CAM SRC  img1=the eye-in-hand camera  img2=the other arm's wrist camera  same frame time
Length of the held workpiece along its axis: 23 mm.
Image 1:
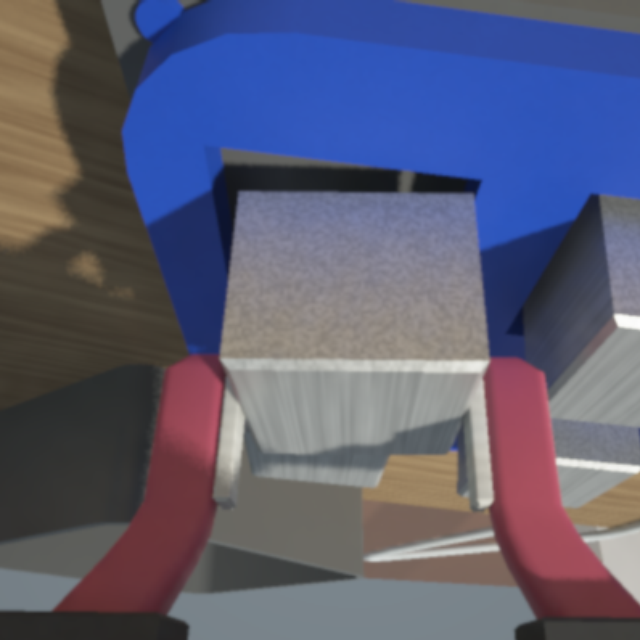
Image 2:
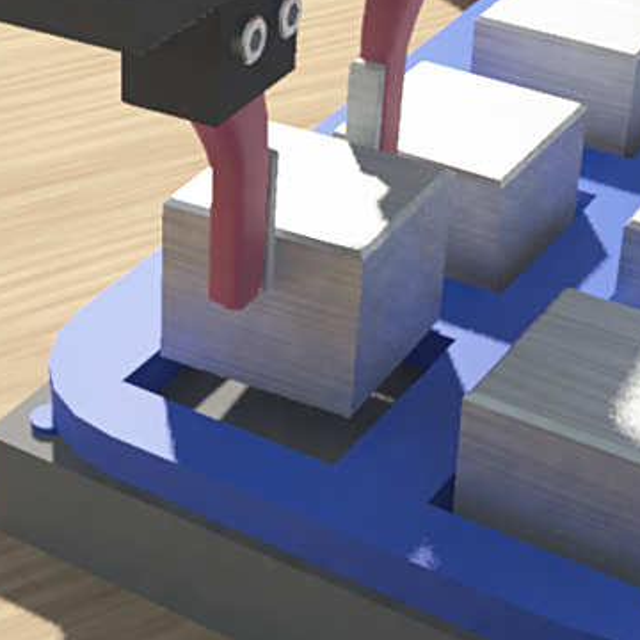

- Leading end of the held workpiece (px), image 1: (355, 260)
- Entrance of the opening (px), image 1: (336, 252)
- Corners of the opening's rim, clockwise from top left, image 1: (203, 145), (482, 179), (428, 325), (232, 303)
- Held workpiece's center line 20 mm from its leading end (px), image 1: (354, 395)
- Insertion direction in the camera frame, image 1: [0.08, -0.90, 0.42]
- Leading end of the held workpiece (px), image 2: (301, 342)
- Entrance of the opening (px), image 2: (291, 360)
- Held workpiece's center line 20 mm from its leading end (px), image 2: (310, 204)
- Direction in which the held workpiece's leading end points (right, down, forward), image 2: [-0.02, 0.85, 0.53]
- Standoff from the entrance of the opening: 1.1 mm
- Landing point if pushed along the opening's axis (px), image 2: (301, 349)
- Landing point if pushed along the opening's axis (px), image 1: (356, 253)

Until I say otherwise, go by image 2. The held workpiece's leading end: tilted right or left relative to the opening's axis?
Left

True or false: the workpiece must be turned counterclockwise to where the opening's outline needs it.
False

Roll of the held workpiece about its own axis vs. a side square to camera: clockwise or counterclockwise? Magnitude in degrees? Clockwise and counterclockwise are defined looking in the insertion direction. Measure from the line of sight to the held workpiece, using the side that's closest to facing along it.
Clockwise, 25°

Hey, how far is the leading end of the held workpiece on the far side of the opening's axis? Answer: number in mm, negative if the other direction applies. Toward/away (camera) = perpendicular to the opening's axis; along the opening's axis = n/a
2.4

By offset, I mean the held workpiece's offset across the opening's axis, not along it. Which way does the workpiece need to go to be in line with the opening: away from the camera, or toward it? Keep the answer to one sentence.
It needs to go toward the camera.

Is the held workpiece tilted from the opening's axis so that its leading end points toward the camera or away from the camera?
Toward

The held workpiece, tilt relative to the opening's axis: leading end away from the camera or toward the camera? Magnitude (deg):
Toward, 3°
